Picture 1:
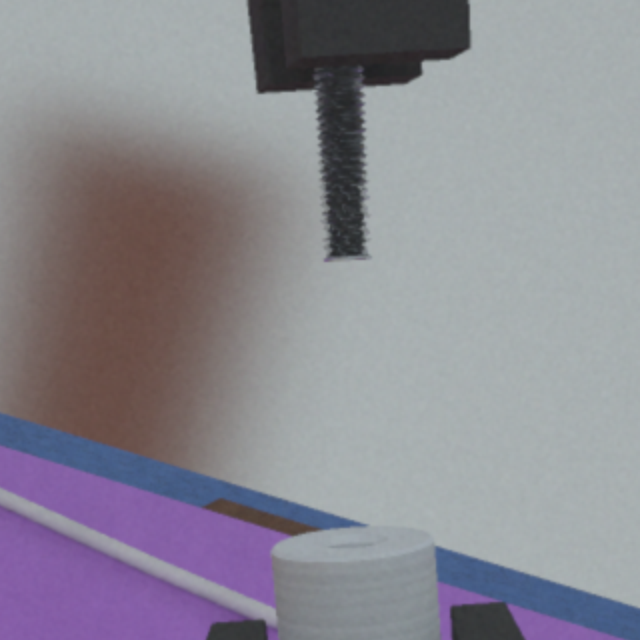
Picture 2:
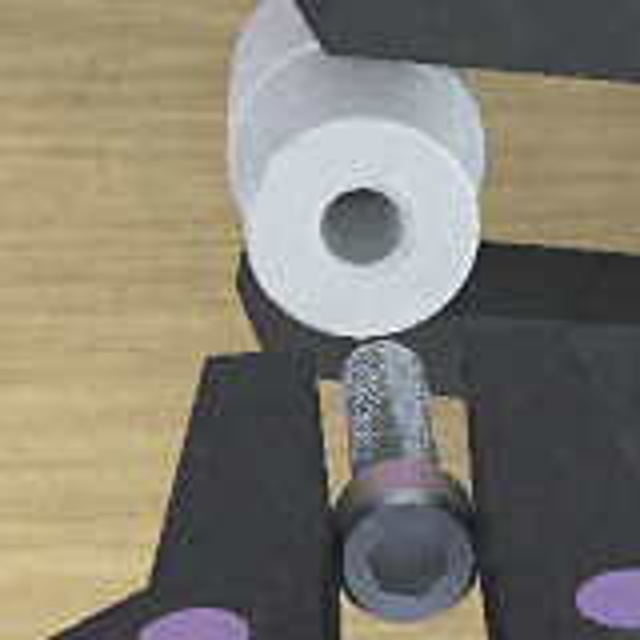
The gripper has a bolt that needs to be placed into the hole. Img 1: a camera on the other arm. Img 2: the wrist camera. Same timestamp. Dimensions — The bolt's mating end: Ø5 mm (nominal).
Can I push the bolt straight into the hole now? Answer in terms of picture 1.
Not yet. Move the bolt 2 mm left. Then slide it straight in.
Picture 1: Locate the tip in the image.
(347, 260)
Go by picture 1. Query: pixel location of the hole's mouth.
(351, 540)
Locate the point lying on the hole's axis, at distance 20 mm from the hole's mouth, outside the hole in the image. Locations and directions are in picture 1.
(336, 342)
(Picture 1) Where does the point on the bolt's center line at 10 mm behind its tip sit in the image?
(342, 154)
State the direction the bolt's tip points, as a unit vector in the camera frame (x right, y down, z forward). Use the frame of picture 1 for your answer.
[0.06, 0.98, 0.18]
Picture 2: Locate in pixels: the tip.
(382, 376)
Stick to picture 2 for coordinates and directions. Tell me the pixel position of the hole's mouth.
(361, 231)
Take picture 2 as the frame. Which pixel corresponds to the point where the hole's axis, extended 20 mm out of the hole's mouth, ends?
(371, 348)
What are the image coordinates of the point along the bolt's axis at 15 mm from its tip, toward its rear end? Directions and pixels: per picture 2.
(397, 485)
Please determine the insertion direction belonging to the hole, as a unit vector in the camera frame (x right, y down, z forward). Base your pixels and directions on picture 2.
[-0.01, -0.33, 0.94]
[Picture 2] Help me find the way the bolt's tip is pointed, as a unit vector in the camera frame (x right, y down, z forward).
[-0.03, -0.31, 0.95]
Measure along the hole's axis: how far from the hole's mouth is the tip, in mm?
28 mm
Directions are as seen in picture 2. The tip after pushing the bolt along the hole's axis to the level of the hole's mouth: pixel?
(368, 209)
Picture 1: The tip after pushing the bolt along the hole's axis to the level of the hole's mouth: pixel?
(368, 540)
